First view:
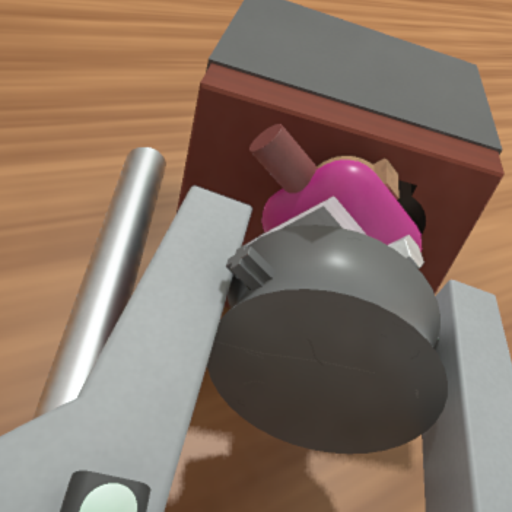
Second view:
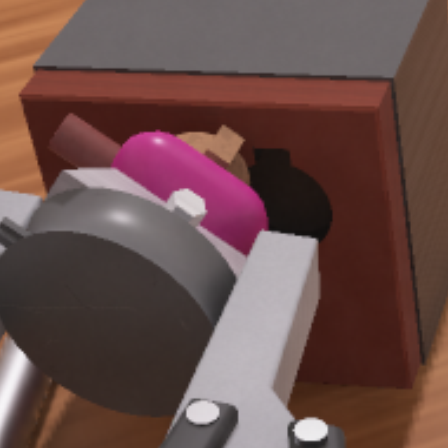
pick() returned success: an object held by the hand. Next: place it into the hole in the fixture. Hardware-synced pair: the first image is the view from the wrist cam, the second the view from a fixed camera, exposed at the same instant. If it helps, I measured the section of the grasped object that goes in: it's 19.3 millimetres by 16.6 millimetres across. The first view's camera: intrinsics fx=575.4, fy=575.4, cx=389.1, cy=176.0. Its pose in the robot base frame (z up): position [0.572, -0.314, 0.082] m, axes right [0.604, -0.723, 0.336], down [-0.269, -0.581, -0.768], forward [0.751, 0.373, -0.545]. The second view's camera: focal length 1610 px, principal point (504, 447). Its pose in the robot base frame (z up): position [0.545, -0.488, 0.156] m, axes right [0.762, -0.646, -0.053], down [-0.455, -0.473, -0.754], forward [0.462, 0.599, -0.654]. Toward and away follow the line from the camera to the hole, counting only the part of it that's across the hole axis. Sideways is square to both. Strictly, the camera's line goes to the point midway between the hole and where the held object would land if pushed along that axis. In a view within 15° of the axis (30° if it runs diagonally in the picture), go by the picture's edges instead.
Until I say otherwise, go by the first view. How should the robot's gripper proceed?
Swing the object's tail end 2° away from the camera, pivoting on its leading end. Turn it 38° counterclockwise, as seen from its tail end. Shift the object 8 mm right and 12 mm away from the camera. Then slide it straight in.
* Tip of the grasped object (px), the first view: (347, 188)
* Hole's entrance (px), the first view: (384, 222)
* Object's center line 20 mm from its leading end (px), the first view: (341, 251)
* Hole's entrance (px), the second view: (280, 207)
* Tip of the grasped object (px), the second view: (205, 172)
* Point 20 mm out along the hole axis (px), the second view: (249, 272)
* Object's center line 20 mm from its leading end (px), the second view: (167, 233)
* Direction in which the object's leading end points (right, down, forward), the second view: [0.17, -0.63, 0.76]
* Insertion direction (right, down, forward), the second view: [0.16, -0.65, 0.74]
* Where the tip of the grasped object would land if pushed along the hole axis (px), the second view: (211, 162)
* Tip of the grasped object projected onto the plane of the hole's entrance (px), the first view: (348, 178)
